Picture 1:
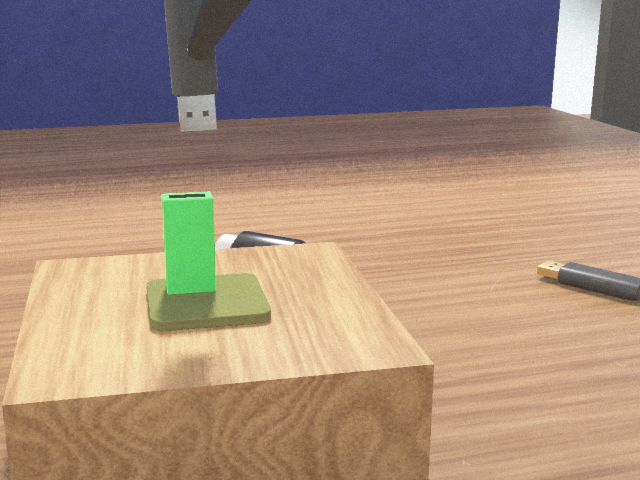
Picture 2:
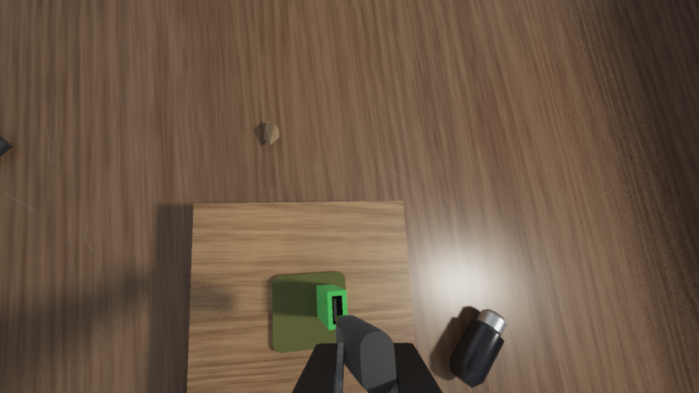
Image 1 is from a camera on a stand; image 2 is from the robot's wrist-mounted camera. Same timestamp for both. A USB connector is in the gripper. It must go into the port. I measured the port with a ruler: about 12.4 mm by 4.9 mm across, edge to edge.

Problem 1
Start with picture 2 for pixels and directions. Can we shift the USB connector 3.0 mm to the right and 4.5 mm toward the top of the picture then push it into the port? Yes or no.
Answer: No. Tilt the USB connector's back end 3° toward the bottom of the picture, pivoting on its tip. Then make that move, and slide it straight in.
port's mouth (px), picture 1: (187,195)
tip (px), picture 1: (198,130)
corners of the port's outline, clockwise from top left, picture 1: (168,195), (204,193), (206,196), (169,198)
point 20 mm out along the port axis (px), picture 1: (184,137)
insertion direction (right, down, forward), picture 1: [-0.01, 0.95, 0.30]
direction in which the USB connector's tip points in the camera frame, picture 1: [0.04, 0.95, 0.32]
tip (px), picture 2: (341,331)
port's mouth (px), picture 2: (337,309)
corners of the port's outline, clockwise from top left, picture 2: (331,296), (342,295), (343,323), (332,324)
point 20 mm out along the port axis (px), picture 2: (347,317)
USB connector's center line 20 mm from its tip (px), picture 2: (354,342)
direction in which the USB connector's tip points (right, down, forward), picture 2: [-0.22, 0.23, 0.95]
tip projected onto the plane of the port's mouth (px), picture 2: (330,320)
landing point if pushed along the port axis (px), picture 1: (200,197)
